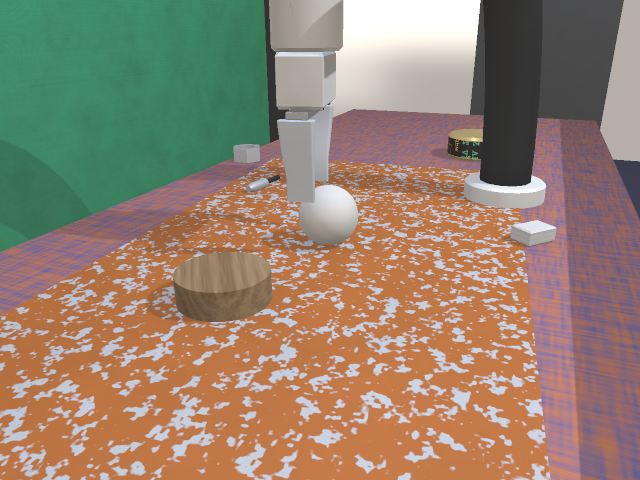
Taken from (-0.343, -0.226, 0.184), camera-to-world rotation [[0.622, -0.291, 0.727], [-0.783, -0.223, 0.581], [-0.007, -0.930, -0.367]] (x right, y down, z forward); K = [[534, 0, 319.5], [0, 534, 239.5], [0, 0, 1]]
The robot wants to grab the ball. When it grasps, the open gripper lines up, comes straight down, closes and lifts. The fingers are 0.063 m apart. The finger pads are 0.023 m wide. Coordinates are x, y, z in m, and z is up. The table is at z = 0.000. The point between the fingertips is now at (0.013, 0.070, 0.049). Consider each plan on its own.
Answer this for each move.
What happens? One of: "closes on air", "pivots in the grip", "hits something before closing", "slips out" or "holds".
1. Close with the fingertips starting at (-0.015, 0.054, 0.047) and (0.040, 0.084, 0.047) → slips out
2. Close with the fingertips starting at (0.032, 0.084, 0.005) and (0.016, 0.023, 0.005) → holds
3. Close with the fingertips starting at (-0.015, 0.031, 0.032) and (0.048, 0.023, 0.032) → slips out
